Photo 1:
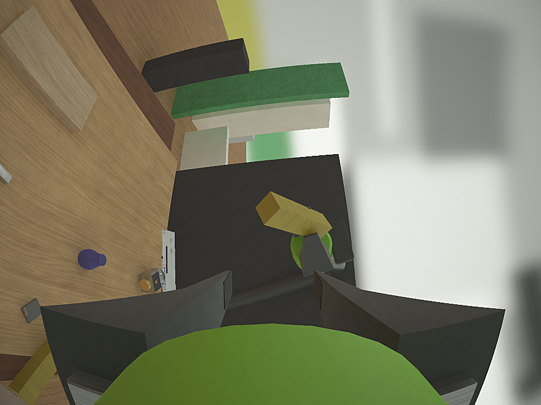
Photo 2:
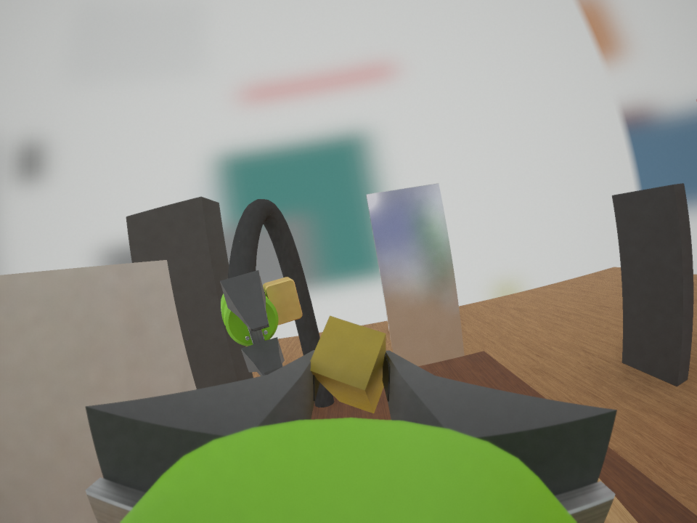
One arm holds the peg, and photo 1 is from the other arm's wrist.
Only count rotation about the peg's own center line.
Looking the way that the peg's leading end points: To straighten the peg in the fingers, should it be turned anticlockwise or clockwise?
Anticlockwise
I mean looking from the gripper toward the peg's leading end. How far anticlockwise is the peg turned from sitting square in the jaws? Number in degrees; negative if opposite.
-20
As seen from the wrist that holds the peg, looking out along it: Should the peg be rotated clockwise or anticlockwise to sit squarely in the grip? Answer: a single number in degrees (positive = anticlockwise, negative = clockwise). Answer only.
20
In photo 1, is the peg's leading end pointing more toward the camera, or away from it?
Toward
